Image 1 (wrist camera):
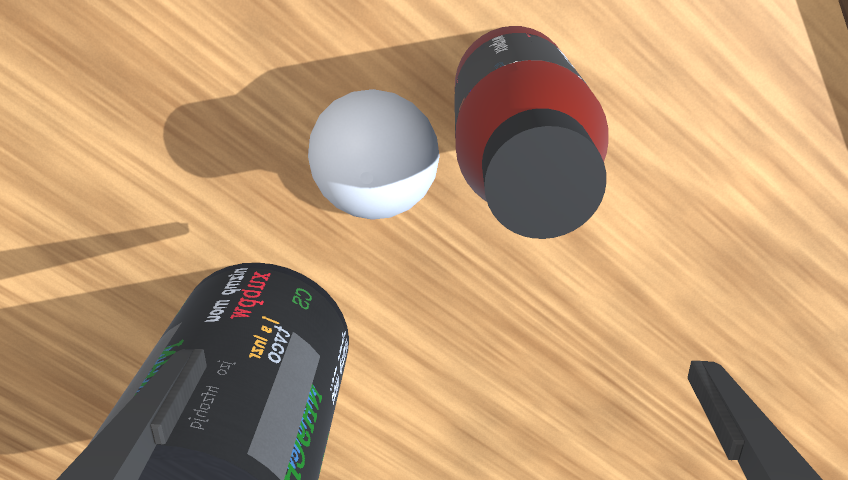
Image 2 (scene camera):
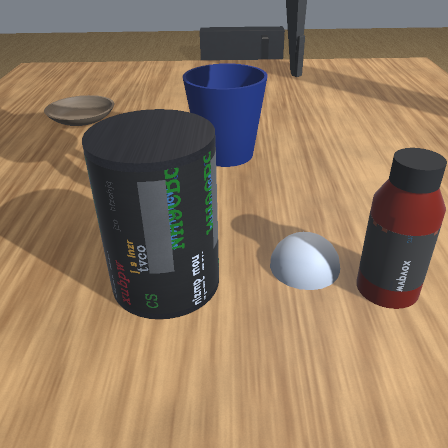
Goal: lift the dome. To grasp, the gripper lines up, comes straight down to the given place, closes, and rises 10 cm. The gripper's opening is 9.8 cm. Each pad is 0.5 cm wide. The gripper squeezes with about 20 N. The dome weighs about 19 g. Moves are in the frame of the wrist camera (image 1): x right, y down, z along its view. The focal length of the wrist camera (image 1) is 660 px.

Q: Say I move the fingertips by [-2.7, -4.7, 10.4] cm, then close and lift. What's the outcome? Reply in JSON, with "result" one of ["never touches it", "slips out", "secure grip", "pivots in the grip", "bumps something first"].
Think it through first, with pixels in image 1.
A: Open fingertips: [226, 177] and [496, 181]
Their height above the table: 1.8 cm
Way in: clear.
The fingers overlap it by 0.7 cm from their tips.
They meet a corner or a slope.
That's too steep for friction to hold.
Answer: {"result": "slips out"}
